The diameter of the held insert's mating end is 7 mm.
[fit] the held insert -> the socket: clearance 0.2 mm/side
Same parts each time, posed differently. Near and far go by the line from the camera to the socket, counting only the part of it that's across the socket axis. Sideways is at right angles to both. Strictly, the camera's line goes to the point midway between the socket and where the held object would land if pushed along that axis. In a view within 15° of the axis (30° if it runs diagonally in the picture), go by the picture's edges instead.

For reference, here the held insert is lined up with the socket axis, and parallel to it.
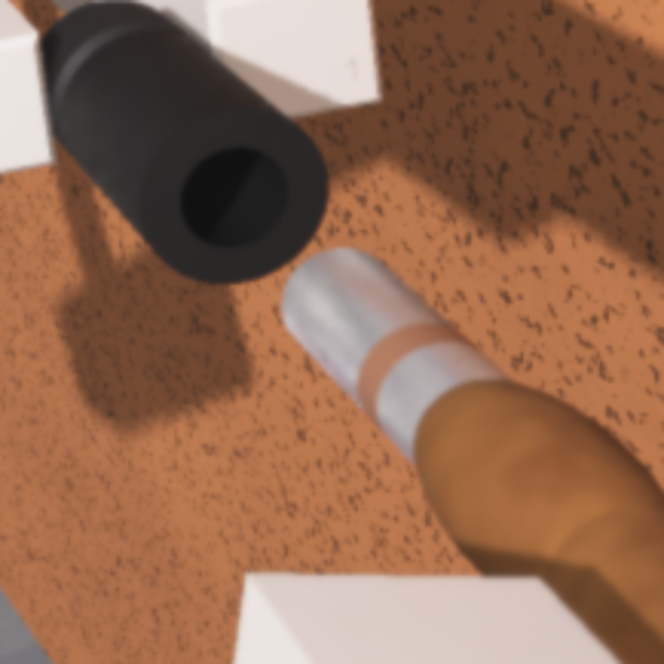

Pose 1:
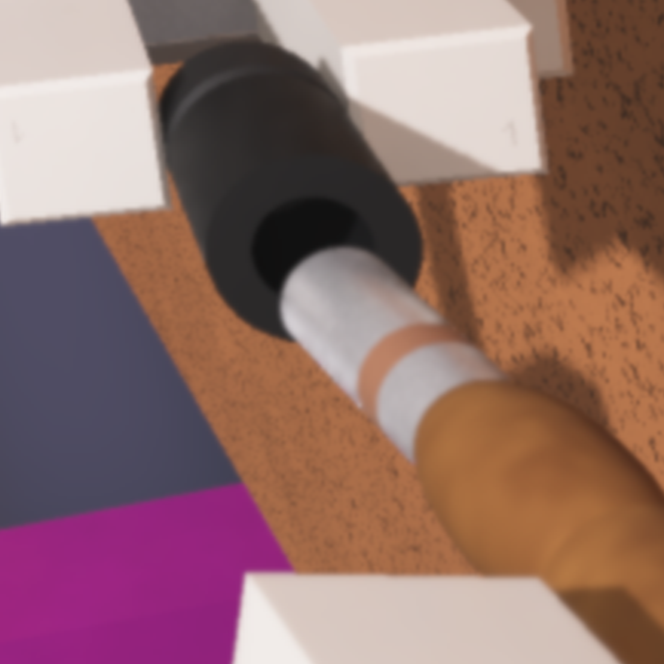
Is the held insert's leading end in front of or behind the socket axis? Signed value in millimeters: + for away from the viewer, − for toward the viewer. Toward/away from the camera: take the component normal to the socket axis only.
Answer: 0.1

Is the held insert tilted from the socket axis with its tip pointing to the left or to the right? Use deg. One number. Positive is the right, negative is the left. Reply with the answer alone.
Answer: -10.9

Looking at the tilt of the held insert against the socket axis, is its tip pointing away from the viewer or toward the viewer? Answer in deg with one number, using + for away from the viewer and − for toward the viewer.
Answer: -7.8
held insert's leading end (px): (336, 298)
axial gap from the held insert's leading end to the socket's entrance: 6.9 mm

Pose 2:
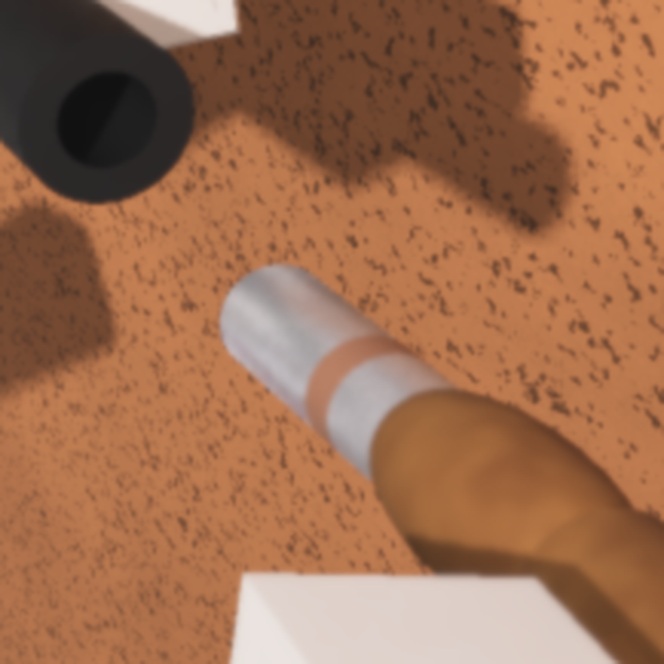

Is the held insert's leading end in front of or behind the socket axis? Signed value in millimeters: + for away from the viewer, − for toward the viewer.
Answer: 3.3

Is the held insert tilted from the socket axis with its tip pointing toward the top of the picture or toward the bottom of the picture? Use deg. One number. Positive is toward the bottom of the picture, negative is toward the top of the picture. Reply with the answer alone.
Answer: 1.6
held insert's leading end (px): (272, 315)
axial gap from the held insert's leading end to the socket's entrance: 22.9 mm

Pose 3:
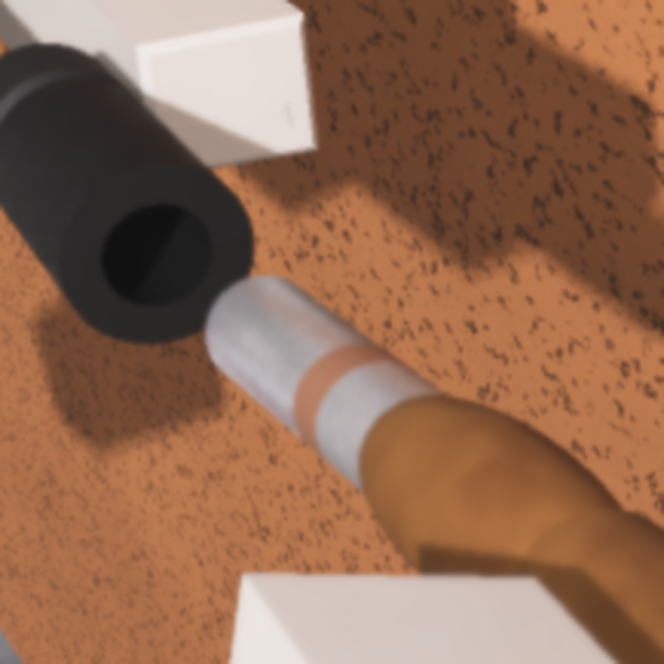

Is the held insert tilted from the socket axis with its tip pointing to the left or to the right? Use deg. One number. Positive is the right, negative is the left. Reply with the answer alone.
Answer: -6.1
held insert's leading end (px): (257, 326)
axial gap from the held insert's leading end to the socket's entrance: 10.7 mm

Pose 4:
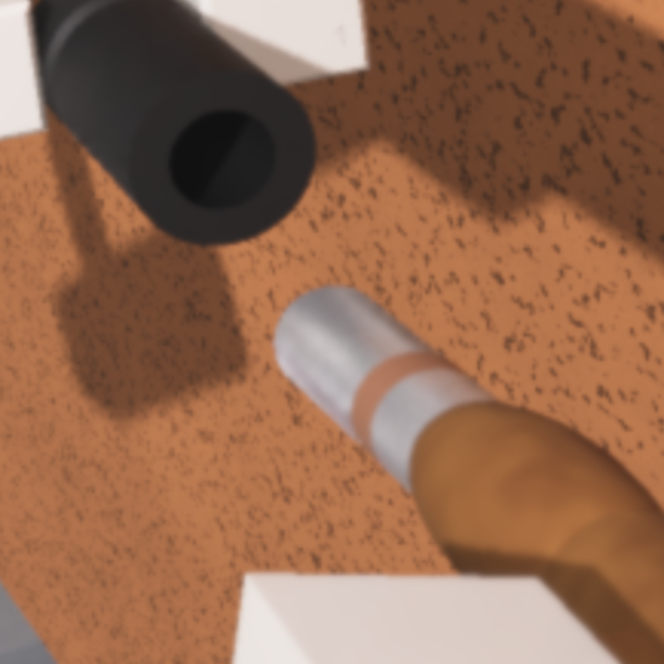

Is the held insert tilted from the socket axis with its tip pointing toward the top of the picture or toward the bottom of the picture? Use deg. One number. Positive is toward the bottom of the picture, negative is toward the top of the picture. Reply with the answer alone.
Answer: 3.2
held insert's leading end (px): (328, 337)
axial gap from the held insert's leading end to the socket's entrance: 17.4 mm
